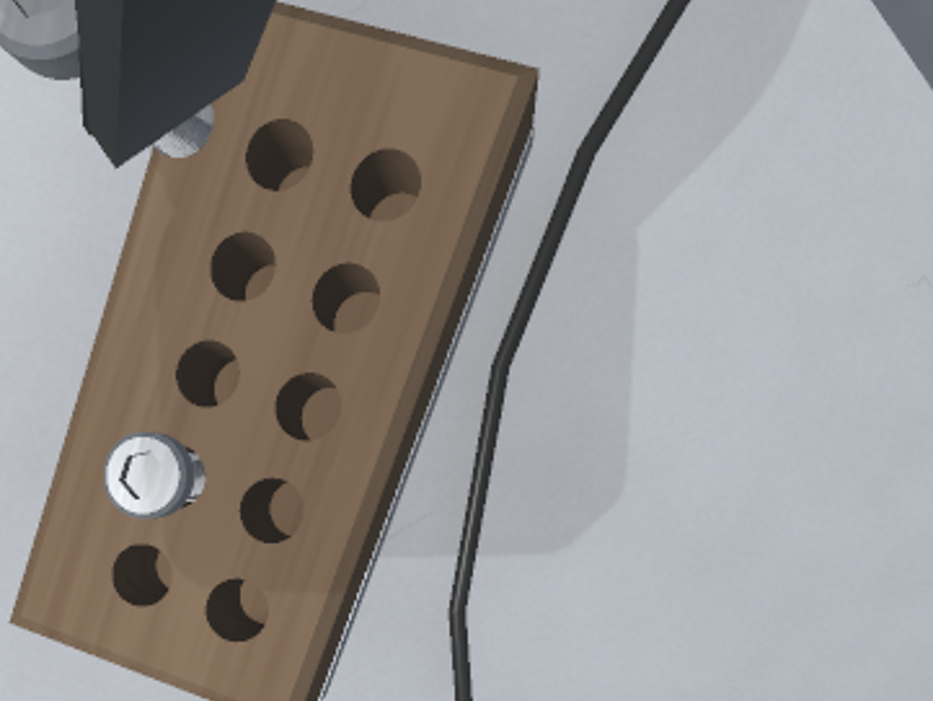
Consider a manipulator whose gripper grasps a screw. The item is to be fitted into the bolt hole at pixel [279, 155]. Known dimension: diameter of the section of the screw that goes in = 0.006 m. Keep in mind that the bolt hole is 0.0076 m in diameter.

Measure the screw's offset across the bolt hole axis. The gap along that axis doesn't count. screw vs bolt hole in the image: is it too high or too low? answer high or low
low
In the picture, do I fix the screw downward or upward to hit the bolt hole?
Fix it upward in the picture.
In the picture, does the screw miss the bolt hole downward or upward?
It misses downward in the picture.
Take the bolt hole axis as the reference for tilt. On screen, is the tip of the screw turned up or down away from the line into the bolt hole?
up
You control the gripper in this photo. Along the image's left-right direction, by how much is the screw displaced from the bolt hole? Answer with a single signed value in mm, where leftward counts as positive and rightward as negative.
+2 mm
